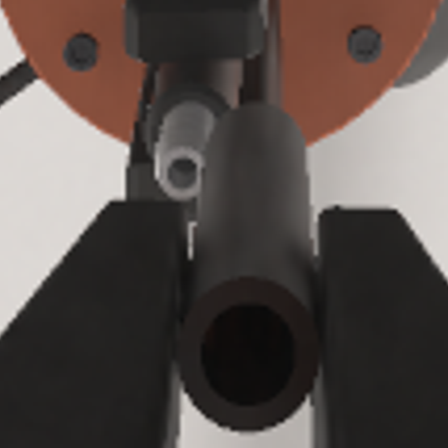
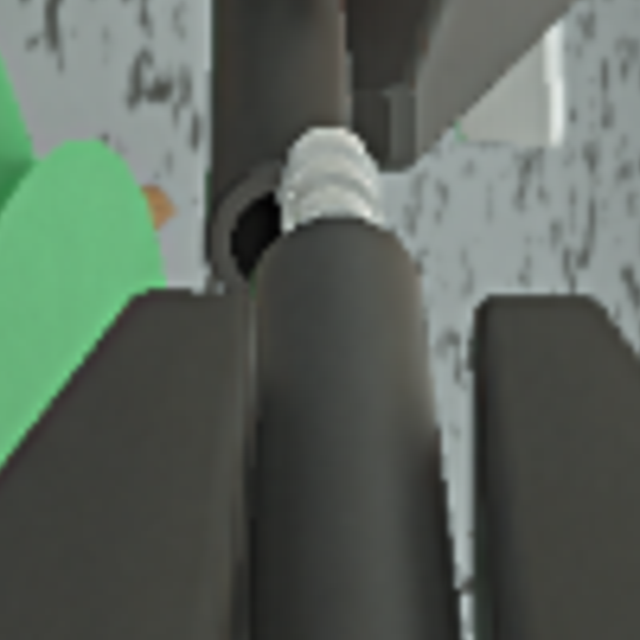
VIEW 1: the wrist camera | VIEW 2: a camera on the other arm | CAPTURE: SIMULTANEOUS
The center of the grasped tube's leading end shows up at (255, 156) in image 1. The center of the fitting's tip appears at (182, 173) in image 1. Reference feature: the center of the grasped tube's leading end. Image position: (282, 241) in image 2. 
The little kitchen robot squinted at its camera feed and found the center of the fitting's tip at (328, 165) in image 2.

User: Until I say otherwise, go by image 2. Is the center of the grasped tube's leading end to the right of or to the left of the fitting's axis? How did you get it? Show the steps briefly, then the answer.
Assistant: Leading end at (282, 241), fitting at (328, 165)
Gap along the axis ≈ 4.2 mm
Pushed straight on, it lands at (283, 283)
Its miss has a component of 49.6 px left
Scale that way ≈ 20.24 px/mm
Offset = 49.6 / 20.24 = 2.5 mm
Answer: left

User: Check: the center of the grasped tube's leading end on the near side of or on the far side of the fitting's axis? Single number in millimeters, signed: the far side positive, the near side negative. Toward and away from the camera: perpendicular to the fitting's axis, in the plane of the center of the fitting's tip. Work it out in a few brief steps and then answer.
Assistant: Image 2: leading end at (282, 241), fitting at (328, 165)
Image 1: leading end at (255, 156), fitting at (182, 173)
Let g be the gap along the axis, d the offset away from image 2's camera, and s the offset to the right in image 2
s ≈ -2.5 mm
In image 2 it looks -3.4 mm out along the axis: 0.42 g - 0.91 d - 0.02 s = -3.4
In image 1 it looks 5.3 mm across the axis (right is positive): 0.99 d + 0.14 s = 5.3
Solving: g = 4.2 mm, d = 5.7 mm
Answer: 5.7

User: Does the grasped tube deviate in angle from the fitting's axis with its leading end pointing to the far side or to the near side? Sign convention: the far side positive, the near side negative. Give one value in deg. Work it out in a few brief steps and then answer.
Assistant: Leading end at (282, 241)
20 mm back along its center line: (278, 73)
If it were straight, that would be at (278, 73)
The difference has a component of 0.0 px to the far side
At about 17.24 px/mm, that's 0.0 / 17.24 = 0.0 mm
Its tail end leans asin(0.0 / 20) = 0° that way
Answer: 0

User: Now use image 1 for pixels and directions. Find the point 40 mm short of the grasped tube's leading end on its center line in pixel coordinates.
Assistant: (248, 342)

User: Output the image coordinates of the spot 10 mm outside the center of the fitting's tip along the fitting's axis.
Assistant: (176, 210)

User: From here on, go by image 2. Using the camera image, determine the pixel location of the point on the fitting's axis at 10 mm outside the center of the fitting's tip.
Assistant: (323, 78)

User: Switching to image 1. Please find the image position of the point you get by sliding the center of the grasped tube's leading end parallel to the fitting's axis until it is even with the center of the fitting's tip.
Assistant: (256, 142)
